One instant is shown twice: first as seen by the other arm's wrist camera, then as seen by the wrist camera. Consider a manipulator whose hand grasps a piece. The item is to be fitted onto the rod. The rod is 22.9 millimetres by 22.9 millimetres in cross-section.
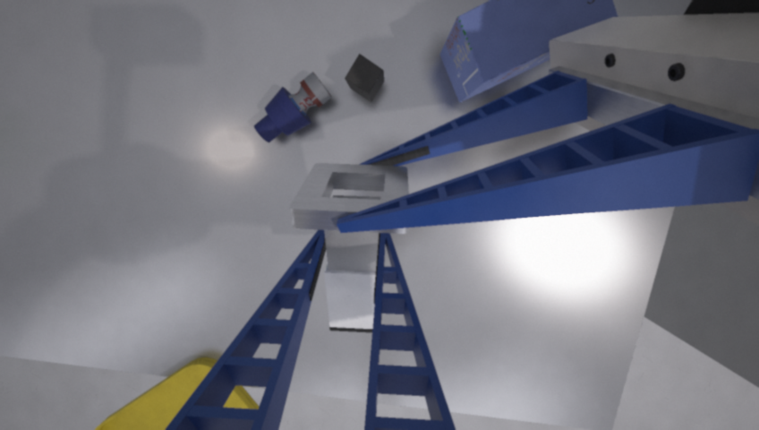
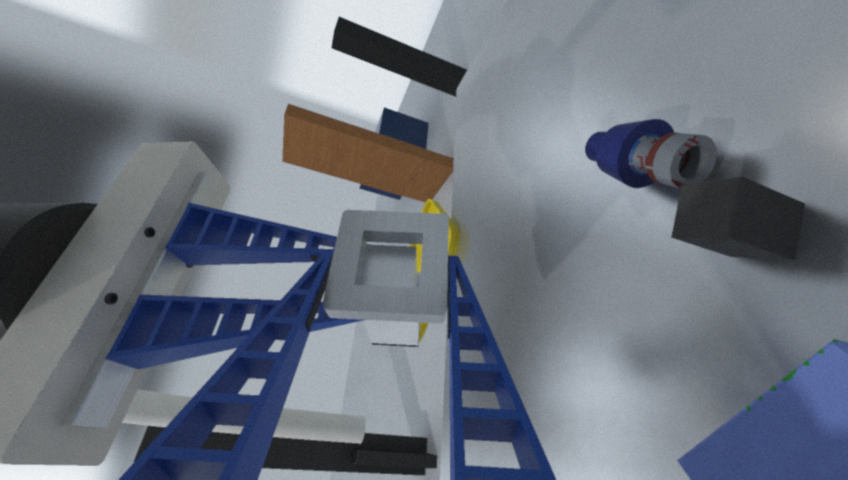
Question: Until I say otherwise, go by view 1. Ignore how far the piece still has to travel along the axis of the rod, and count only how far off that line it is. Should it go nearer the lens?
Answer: Yes
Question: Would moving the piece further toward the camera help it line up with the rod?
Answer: Yes
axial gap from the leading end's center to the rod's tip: 2 mm
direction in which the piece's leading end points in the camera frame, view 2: [0.00, 0.54, 0.84]
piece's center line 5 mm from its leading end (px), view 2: [390, 262]
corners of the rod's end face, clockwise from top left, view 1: [333, 195], [380, 196], [378, 222], [323, 220]
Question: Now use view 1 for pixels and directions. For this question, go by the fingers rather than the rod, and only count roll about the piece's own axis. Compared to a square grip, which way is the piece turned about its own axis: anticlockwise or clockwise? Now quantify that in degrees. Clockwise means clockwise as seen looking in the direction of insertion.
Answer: 0°
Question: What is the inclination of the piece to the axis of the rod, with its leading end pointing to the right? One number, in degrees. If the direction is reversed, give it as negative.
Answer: -1
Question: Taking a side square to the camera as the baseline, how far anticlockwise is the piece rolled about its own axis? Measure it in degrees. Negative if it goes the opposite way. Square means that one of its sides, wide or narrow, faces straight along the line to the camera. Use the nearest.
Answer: -7
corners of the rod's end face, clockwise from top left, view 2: [364, 244], [416, 246], [412, 294], [356, 291]
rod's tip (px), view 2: [387, 268]
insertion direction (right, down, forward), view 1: [-0.01, 0.85, 0.52]
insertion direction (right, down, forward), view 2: [0.00, 0.55, 0.84]
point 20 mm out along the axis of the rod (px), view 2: [383, 242]
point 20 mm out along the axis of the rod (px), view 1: [352, 166]
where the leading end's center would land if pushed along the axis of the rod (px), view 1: [356, 205]
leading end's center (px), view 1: [356, 202]
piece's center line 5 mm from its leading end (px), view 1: [355, 192]
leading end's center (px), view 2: [391, 268]
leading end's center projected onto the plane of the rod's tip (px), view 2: [392, 270]
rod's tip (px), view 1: [354, 207]
